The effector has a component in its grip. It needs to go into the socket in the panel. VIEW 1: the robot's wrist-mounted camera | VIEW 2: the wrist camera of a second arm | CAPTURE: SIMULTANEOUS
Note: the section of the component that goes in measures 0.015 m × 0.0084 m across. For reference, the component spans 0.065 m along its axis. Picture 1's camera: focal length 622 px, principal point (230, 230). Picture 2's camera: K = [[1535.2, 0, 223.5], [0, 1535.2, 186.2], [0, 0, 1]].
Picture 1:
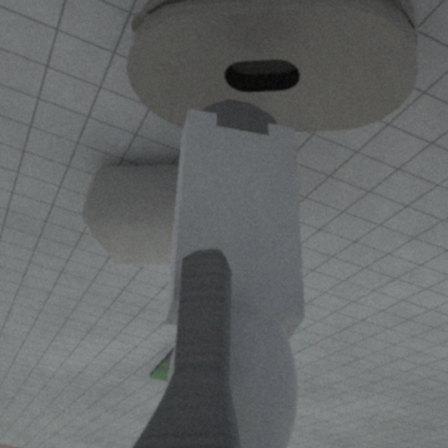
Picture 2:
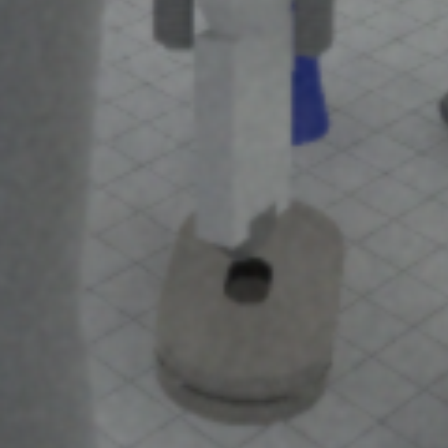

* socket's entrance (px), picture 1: (261, 76)
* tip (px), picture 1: (238, 108)
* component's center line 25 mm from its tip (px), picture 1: (236, 213)
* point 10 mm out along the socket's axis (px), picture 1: (256, 115)
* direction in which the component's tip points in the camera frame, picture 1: [0.02, -0.82, 0.57]
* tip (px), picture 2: (243, 252)
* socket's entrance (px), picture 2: (248, 280)
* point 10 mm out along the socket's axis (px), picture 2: (251, 237)
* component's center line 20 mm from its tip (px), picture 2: (244, 154)
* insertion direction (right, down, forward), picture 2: [-0.05, 0.83, 0.56]
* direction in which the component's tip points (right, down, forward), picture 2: [0.00, 0.90, 0.44]
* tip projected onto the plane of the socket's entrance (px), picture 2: (241, 290)
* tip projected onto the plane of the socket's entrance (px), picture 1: (243, 73)

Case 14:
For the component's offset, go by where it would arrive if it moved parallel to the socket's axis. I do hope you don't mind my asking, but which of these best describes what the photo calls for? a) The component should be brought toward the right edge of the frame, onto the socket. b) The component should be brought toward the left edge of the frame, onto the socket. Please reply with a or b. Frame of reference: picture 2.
a

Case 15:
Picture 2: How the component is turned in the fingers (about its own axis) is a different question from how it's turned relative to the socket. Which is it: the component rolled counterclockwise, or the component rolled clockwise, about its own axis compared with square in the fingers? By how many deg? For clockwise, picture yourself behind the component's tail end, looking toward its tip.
25° clockwise

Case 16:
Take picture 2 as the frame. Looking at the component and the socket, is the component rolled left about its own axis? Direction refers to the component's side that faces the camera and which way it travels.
yes

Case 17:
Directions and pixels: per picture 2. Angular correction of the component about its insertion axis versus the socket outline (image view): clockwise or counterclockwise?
counterclockwise

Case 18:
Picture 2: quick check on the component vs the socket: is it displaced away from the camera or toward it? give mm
toward the camera, 3 mm

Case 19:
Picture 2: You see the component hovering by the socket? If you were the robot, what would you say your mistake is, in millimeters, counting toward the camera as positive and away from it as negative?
+3 mm

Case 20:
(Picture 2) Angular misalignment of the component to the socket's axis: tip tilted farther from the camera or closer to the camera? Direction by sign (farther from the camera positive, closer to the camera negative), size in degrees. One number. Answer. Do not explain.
-7

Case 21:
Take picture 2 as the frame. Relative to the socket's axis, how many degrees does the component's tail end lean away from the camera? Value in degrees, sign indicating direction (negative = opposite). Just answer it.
7

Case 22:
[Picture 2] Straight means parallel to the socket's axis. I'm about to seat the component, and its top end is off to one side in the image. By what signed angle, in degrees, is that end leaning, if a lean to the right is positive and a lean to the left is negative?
-3°

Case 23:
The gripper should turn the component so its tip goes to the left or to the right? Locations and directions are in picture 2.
So the tip goes to the left.
